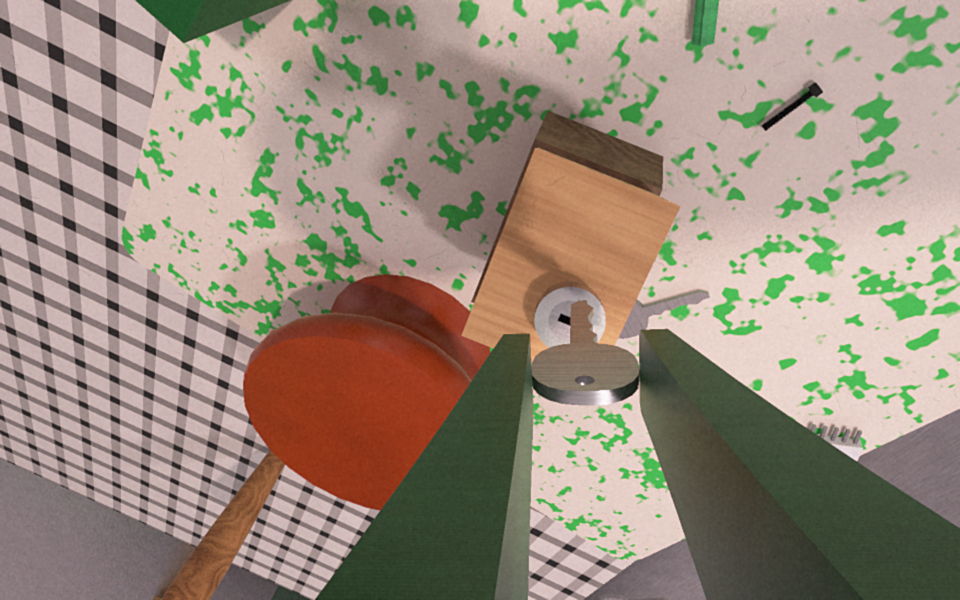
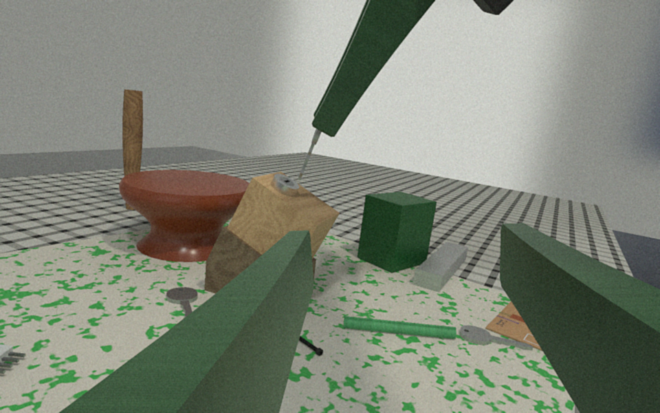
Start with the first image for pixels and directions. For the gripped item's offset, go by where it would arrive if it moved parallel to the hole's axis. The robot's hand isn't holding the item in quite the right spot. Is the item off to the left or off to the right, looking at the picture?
It's off to the right.
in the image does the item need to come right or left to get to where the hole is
left
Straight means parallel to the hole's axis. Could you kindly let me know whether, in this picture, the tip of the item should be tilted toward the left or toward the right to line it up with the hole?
The tip should be tilted toward the left.
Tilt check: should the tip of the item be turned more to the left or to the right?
left
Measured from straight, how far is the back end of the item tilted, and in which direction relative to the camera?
6°, away from the camera
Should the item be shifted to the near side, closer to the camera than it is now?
No
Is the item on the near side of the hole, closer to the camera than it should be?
Yes
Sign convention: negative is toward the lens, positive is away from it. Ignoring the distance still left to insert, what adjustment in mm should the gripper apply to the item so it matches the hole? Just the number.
6.5
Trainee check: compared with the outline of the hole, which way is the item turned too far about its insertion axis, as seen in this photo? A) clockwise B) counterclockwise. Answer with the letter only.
B
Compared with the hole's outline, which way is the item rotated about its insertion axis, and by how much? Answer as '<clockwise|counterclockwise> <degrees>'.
counterclockwise 25
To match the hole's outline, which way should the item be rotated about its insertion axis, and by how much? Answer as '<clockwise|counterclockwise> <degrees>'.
clockwise 25
